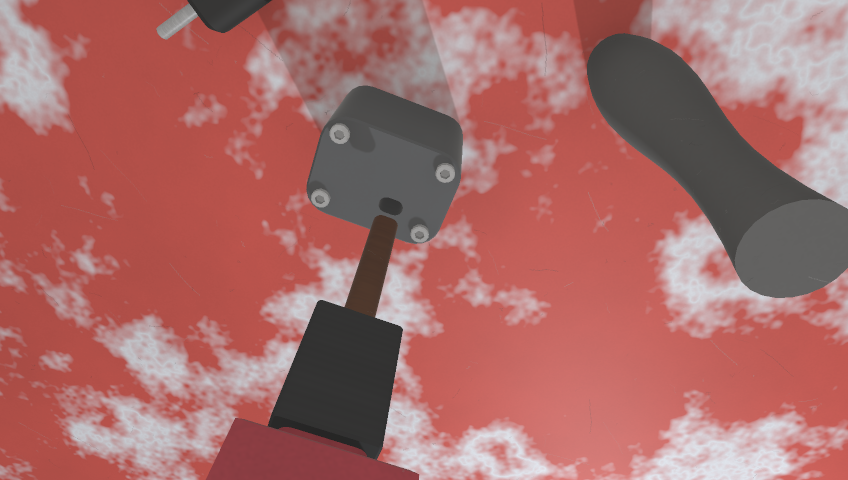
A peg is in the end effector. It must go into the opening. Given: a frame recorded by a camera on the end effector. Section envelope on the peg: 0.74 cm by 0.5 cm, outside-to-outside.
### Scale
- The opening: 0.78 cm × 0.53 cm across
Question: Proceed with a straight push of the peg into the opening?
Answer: Yes. It's lined up and straight, so slide it straight in.

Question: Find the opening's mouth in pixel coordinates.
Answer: [390, 206]

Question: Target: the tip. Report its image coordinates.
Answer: [385, 224]

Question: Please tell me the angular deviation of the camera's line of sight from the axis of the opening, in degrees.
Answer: 28°

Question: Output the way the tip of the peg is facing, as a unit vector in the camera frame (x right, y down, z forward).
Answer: [0.08, -0.50, 0.86]

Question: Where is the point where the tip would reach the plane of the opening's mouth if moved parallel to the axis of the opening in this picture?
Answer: [390, 206]
